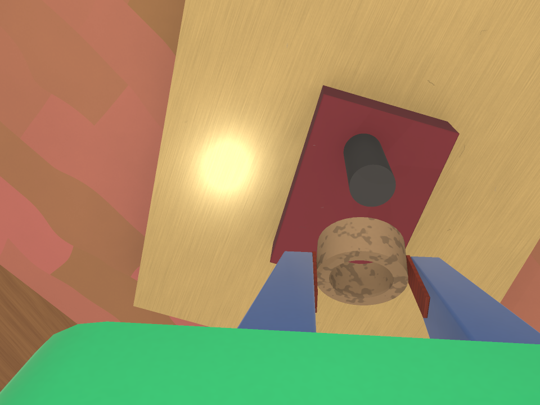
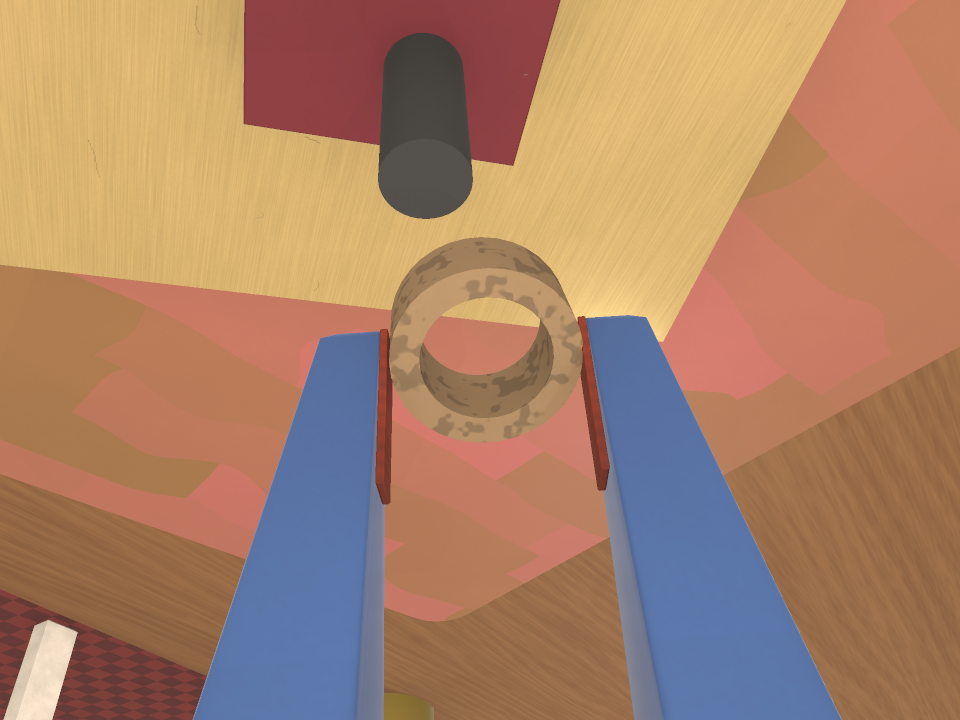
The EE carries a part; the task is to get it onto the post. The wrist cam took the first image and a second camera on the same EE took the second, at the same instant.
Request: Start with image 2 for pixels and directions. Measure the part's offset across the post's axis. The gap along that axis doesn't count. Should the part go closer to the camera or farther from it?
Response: Farther
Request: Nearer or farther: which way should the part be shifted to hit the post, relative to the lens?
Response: Farther
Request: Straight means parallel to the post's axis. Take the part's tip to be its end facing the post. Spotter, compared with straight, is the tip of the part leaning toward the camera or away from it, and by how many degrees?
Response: Away from the camera, 20°
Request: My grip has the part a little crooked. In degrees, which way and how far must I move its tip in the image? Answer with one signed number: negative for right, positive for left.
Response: -2°
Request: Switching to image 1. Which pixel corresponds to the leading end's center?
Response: (360, 245)
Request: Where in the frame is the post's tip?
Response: (372, 186)
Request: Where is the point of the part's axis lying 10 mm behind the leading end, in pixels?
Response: (360, 279)
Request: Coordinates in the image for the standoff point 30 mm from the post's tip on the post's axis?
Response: (385, 233)
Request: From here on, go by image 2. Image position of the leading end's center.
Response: (479, 321)
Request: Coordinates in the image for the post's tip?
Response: (425, 180)
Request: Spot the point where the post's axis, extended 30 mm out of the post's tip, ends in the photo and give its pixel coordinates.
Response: (428, 322)
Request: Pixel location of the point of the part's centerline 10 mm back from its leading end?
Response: (486, 358)
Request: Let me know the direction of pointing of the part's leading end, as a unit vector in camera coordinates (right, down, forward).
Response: [-0.08, -0.45, 0.89]
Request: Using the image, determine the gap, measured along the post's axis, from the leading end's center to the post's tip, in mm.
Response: 32.7 mm
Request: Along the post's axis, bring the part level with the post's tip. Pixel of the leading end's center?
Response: (467, 164)
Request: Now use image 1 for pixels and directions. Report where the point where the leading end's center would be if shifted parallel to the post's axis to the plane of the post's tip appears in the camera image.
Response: (351, 192)
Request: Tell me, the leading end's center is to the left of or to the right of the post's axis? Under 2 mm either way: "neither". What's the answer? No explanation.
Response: left
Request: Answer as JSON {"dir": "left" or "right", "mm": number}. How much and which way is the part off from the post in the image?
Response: {"dir": "left", "mm": 6.7}
